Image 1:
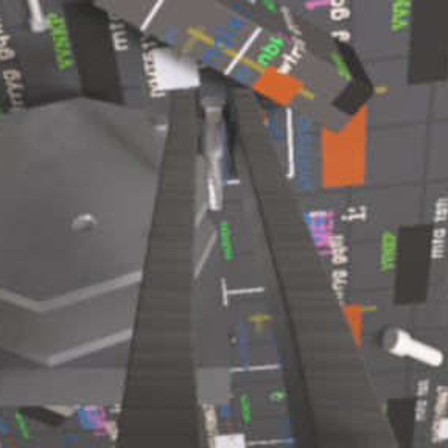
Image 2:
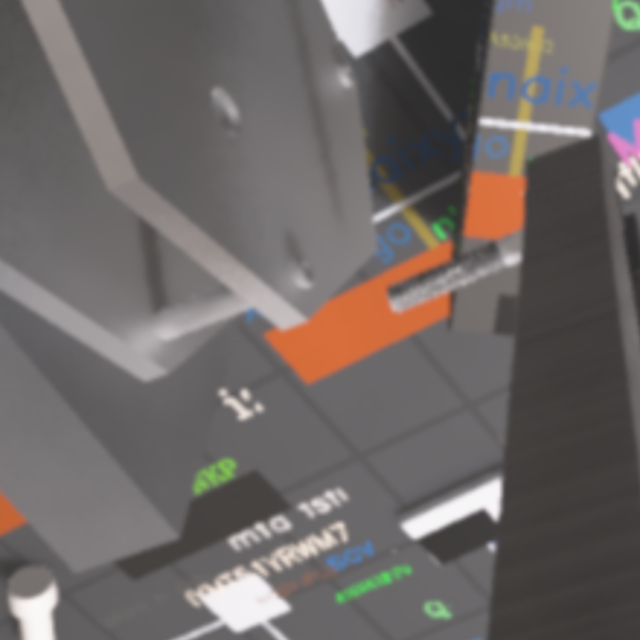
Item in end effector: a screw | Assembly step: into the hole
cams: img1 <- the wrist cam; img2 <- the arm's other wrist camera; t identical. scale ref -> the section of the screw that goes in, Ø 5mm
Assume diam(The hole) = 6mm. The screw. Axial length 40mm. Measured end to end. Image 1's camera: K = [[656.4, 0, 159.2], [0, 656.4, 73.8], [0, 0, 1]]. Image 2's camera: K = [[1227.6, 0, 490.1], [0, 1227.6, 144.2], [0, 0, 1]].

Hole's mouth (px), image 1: (84, 223)
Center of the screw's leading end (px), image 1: (214, 205)
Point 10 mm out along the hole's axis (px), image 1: (82, 200)
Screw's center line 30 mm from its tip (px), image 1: (213, 129)
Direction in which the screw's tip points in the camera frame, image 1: [0.05, 0.87, 0.49]
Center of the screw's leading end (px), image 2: (392, 299)
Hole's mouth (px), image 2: (226, 112)
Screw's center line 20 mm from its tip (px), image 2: (500, 253)
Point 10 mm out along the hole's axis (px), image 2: (284, 87)
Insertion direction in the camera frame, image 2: [-0.91, 0.36, 0.21]
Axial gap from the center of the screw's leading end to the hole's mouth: 6 mm
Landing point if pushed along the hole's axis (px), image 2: (359, 311)
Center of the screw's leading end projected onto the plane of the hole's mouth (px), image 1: (214, 219)

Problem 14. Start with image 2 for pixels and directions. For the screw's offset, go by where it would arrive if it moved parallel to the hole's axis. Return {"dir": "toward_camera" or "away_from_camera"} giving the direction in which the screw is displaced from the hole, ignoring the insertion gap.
{"dir": "away_from_camera"}

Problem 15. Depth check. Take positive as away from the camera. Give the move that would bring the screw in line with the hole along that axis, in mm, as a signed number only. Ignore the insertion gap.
-21

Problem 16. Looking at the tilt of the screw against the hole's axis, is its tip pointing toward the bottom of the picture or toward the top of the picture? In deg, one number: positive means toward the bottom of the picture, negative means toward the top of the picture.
+2

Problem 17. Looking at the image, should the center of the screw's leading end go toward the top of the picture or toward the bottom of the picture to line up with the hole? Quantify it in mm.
Up, 37 mm

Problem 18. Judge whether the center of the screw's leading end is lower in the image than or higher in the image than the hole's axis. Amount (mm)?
Lower, 37 mm

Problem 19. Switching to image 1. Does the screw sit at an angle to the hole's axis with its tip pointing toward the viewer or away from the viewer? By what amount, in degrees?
Toward, 1°

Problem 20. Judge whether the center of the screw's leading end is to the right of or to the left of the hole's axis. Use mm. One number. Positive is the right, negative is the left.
+43

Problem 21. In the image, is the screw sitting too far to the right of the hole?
Yes
